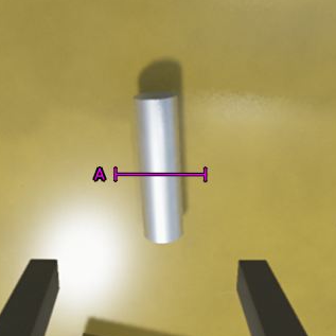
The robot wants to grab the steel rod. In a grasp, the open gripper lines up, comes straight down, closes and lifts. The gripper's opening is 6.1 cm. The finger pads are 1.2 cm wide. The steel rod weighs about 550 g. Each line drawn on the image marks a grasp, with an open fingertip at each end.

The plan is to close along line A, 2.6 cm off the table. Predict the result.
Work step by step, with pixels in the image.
Open fingertips: (115, 174) and (205, 174)
Way in: clear.
The fingers overlap it by 0.4 cm from their tips.
They meet a corner or a slope.
That's too steep for friction to hold.
Answer: It slips out of the fingers as they lift.
